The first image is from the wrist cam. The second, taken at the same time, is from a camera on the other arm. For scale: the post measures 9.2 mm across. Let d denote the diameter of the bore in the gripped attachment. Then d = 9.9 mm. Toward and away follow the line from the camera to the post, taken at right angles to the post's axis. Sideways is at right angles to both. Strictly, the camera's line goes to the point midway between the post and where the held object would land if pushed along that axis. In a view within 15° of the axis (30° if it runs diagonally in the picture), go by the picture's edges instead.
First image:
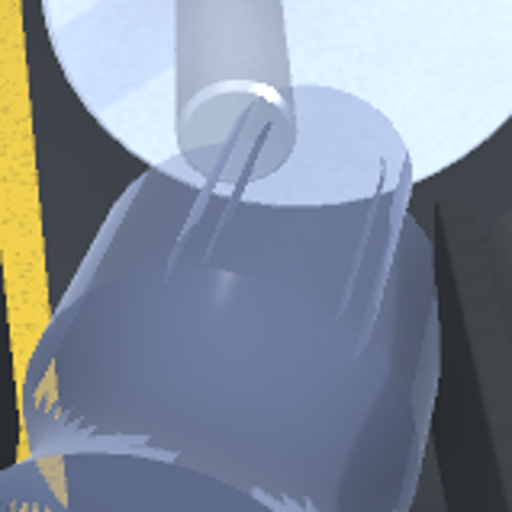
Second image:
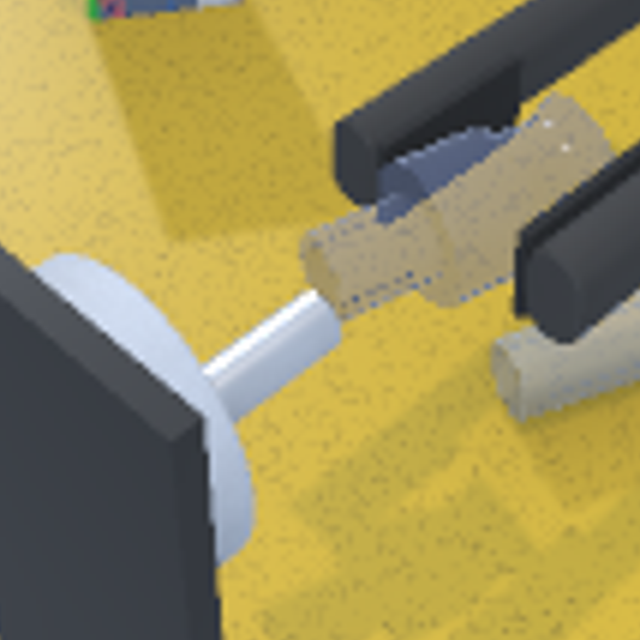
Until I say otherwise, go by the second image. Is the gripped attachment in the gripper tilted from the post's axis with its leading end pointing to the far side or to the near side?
far side
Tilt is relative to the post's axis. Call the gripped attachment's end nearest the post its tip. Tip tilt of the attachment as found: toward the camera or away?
As found, the tip is tilted 10° away from the camera.
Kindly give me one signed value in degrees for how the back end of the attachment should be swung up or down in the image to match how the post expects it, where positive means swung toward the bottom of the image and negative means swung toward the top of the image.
-11°
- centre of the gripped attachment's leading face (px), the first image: [317, 167]
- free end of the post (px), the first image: [237, 136]
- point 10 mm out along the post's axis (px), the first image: [241, 207]
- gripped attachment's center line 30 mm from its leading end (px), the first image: [223, 419]
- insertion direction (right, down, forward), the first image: [-0.03, -0.48, 0.88]
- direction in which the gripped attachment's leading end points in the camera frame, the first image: [0.22, -0.46, 0.86]
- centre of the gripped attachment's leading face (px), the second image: [320, 278]
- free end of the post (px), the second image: [323, 316]
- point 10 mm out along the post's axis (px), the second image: [371, 281]
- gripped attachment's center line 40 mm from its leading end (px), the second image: [540, 181]
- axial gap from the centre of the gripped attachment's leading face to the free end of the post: 5 mm
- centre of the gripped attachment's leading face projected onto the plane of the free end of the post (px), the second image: [296, 296]
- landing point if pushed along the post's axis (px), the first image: [313, 133]
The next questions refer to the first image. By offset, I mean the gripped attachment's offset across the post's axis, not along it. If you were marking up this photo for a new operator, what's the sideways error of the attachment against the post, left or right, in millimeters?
Right, 6 mm
